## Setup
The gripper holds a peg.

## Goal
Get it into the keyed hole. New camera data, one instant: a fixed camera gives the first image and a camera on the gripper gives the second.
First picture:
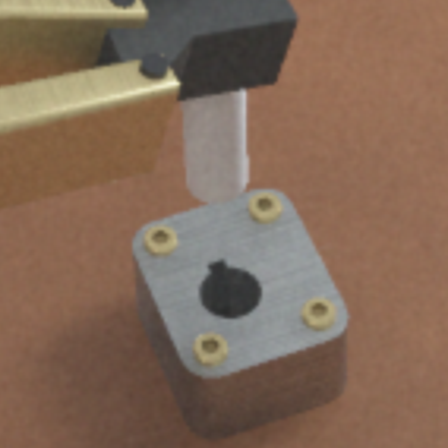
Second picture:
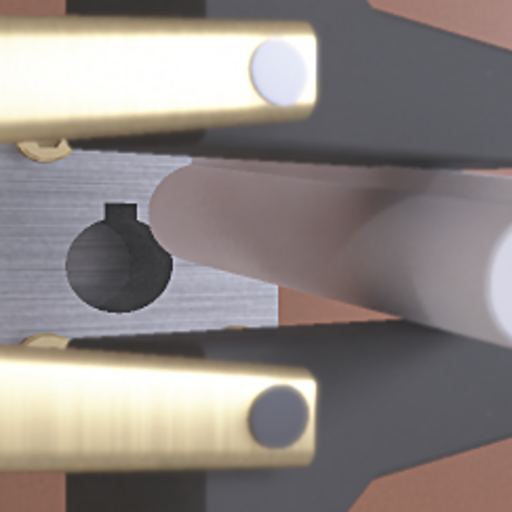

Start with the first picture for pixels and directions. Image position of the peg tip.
(216, 179)
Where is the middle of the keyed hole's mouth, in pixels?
(230, 292)
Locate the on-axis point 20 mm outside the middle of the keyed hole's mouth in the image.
(228, 225)
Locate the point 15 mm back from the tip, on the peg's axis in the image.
(214, 130)
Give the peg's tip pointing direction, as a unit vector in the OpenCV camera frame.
[0.04, 0.69, 0.72]
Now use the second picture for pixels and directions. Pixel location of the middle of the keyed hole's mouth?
(120, 265)
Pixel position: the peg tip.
(203, 213)
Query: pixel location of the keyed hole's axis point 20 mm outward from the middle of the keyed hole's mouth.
(180, 267)
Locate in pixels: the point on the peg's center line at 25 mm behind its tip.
(290, 229)
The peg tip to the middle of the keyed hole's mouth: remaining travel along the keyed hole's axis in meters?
0.0260 m
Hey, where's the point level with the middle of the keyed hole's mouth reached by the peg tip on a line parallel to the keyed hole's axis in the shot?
(122, 216)
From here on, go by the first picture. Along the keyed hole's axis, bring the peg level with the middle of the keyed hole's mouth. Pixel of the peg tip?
(220, 267)
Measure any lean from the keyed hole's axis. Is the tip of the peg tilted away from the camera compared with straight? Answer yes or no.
yes
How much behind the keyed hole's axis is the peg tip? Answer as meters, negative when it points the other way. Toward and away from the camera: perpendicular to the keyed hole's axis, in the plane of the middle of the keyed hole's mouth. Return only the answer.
+0.0058
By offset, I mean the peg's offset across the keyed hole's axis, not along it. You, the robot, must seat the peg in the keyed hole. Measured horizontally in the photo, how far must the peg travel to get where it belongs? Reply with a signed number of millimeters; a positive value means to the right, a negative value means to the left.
+1.8 mm
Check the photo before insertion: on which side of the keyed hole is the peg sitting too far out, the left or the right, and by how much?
The left, 1.8 mm
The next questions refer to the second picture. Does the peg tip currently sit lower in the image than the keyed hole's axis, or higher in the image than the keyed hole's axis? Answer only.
higher
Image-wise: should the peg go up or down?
Down
